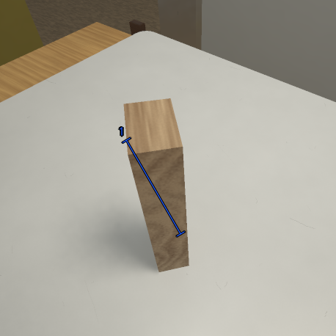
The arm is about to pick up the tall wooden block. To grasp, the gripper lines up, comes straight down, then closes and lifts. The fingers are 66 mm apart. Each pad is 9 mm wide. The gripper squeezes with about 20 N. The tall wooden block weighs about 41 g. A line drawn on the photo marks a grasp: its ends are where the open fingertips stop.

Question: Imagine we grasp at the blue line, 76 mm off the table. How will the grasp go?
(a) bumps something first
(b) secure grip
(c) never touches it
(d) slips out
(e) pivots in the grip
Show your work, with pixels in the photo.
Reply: Open fingertips: (126, 140) and (180, 233)
Way in: clear.
The fingers overlap it by 38 mm from their tips.
Width at the pads: 32 mm
Once gripped, the pads press on it about 10° from head-on.
Weight: about 41 g
Center of mass: (163, 202), 6 mm horizontally from the middle of where it's gripped
The pads can hold that.
Answer: b
